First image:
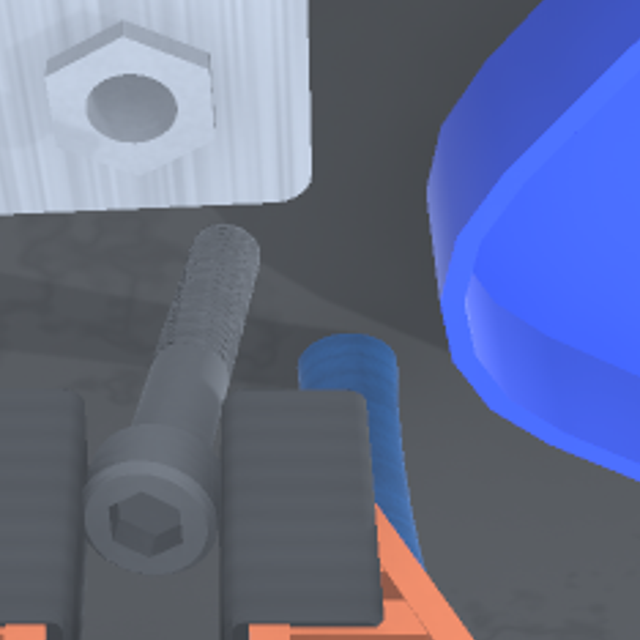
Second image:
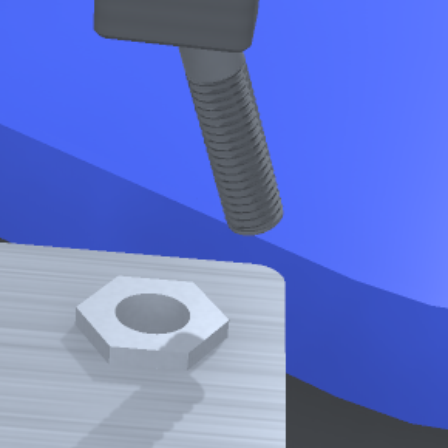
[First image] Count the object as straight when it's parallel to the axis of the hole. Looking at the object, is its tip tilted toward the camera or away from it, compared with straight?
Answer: away
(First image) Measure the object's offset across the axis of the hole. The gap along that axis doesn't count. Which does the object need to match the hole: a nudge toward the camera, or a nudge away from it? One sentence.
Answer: It needs a nudge toward the camera.
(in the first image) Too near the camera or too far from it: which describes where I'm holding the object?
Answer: Too far from it.
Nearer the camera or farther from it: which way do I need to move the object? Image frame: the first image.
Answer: Nearer the camera.
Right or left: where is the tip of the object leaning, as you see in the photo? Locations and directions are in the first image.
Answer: right
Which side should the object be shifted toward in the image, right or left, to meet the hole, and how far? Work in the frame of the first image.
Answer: Left, 7.9 mm
